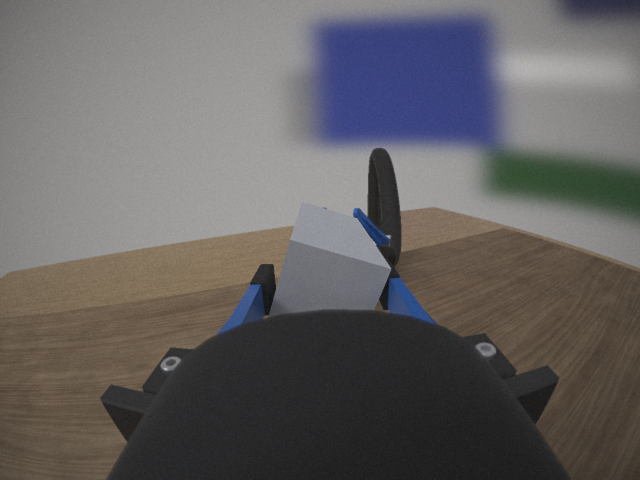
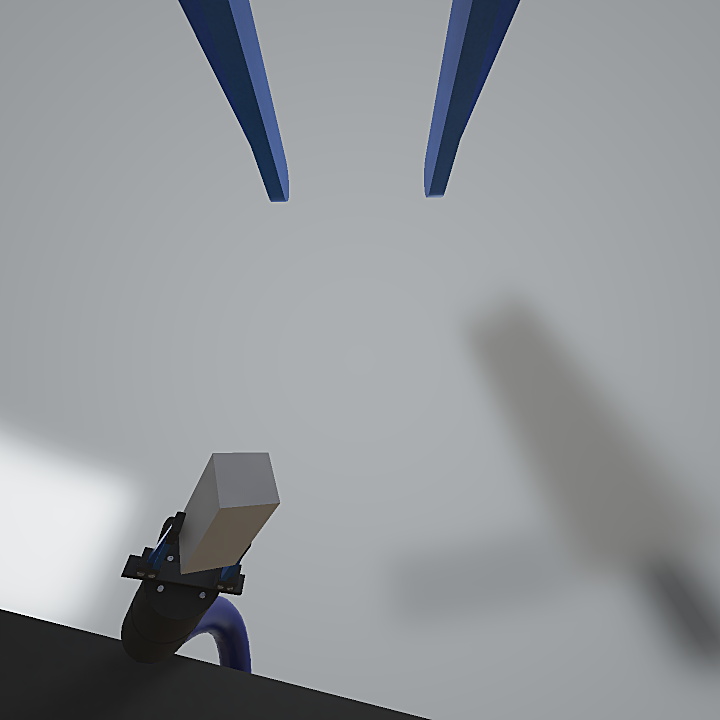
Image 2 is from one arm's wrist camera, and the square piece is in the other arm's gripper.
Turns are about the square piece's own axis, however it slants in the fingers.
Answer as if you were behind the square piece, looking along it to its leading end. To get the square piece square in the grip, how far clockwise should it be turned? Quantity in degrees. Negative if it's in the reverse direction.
-20

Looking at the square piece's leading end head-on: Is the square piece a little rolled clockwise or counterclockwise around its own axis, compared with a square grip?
Counterclockwise

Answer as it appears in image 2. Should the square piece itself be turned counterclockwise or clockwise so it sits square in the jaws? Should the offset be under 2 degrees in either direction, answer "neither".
Clockwise
